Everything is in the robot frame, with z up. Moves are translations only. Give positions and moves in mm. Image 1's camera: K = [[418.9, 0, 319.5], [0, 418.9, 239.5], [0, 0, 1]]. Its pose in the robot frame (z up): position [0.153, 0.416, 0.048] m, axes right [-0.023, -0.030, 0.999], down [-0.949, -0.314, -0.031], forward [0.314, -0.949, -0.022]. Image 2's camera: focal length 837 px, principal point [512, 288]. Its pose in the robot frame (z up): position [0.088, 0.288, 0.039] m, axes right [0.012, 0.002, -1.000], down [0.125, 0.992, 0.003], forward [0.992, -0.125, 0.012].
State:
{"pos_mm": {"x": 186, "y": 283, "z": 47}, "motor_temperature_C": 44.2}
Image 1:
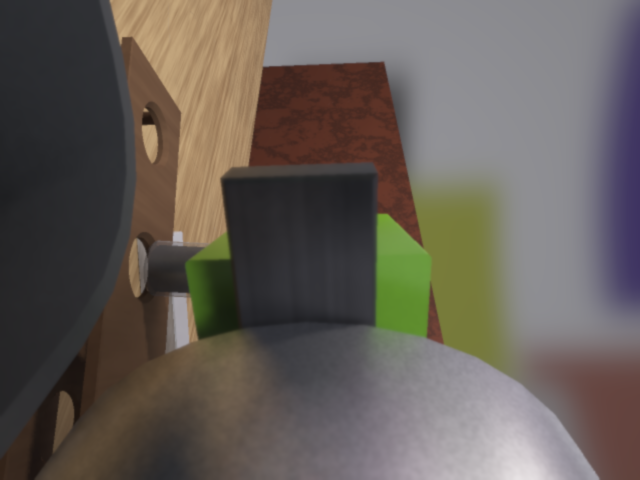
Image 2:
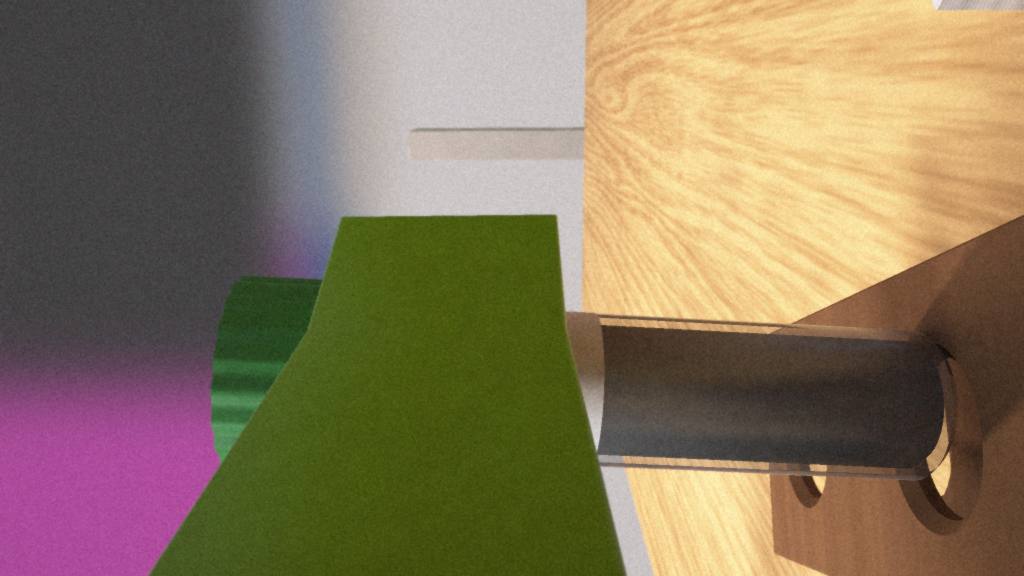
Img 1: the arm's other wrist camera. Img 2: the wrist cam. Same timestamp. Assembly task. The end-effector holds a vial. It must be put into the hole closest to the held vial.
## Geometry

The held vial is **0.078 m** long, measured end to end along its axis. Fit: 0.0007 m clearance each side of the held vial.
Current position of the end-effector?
{"x": 186, "y": 283, "z": 47}
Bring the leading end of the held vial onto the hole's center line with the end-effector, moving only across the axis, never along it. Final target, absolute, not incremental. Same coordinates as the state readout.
{"x": 185, "y": 287, "z": 47}
